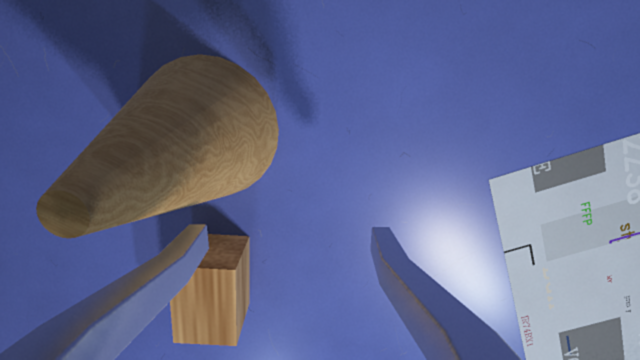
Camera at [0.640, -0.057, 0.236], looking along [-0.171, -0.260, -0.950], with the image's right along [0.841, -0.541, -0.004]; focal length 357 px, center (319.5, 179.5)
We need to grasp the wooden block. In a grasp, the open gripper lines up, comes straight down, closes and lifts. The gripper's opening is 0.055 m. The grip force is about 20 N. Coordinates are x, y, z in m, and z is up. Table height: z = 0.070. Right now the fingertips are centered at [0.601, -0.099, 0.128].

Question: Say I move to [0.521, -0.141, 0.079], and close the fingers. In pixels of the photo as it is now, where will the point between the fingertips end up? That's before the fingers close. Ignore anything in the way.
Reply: [219, 328]

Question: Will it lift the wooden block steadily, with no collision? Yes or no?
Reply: No
